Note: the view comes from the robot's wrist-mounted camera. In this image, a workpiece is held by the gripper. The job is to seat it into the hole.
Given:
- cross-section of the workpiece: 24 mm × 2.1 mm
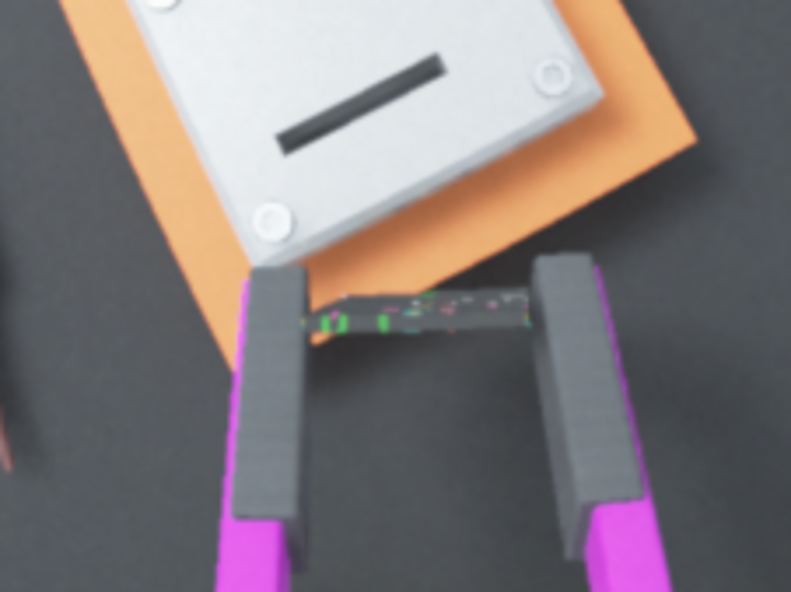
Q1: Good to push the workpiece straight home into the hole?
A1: Not yet. Swing the workpiece's tail end 4° to the right and 3° toward the top of the picture, pivoting on its leading end. Turn it 25° anticlockwise, as seen from its tail end. Move the workpiece 10.3 mm to the left and 26.5 mm toward the top of the picture. Then push it straight in.
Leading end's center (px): [438, 299]
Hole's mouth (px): [361, 104]
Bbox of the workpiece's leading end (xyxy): [348, 287, 529, 309]
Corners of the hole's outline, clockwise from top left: [272, 135], [437, 50], [449, 73], [284, 158]
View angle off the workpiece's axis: 6°
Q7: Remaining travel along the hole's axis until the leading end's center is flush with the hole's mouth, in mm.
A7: Hard to tell from nearly end-on: probably 0 to 12 mm. A side view would settle it.
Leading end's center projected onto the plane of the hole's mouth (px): [438, 298]
